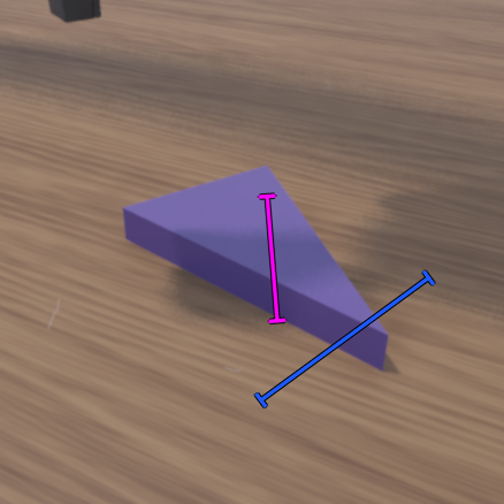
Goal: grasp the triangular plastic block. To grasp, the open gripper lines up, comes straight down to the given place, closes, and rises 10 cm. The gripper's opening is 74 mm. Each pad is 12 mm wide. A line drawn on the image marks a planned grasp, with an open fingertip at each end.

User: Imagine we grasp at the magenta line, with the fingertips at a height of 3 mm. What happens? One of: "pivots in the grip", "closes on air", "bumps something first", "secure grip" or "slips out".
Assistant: bumps something first
